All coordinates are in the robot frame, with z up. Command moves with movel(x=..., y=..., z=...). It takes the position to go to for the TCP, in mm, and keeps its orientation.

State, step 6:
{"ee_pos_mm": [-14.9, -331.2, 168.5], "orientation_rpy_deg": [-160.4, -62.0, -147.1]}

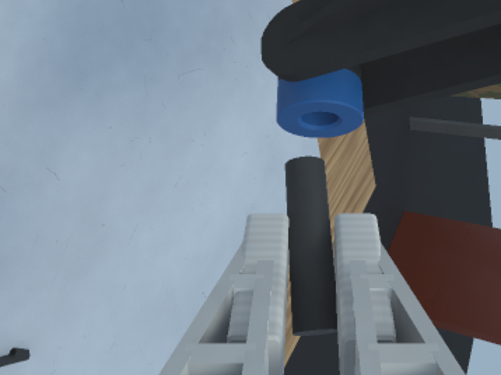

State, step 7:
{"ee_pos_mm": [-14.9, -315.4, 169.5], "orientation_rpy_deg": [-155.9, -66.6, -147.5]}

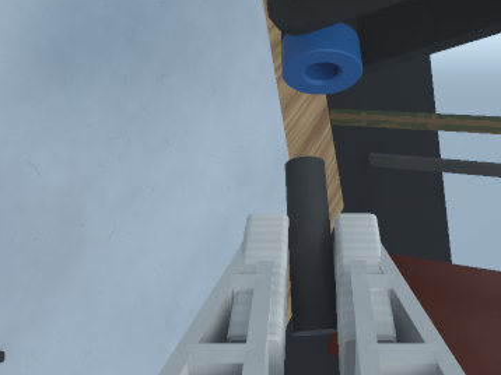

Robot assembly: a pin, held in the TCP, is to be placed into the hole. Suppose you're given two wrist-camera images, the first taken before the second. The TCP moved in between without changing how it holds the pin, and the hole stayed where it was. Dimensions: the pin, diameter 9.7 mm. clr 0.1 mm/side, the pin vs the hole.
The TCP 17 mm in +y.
movel(x=-14.9, y=-298.4, z=169.5)
